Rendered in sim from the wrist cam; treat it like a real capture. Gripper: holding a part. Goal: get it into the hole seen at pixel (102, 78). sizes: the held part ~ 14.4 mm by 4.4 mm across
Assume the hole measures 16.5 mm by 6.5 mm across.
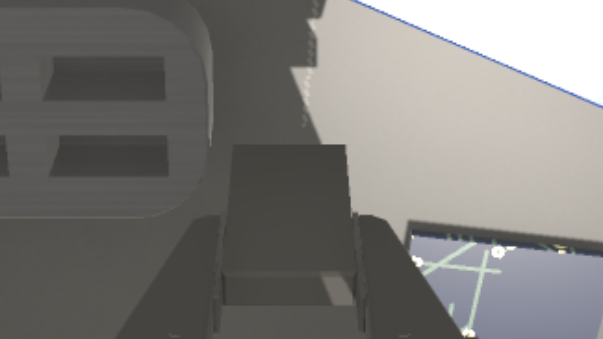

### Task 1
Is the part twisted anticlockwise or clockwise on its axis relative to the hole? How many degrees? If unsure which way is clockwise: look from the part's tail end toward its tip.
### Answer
0 deg
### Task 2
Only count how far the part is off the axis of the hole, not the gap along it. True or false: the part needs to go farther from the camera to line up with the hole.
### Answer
False
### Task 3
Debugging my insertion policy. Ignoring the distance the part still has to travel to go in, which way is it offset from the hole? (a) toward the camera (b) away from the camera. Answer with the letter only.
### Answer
b
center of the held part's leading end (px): (289, 158)
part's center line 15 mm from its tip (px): (289, 224)
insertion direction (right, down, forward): [0.00, -0.35, 0.94]
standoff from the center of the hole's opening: 0.7 cm
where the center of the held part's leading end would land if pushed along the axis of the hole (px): (289, 130)
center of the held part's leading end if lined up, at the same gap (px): (94, 105)
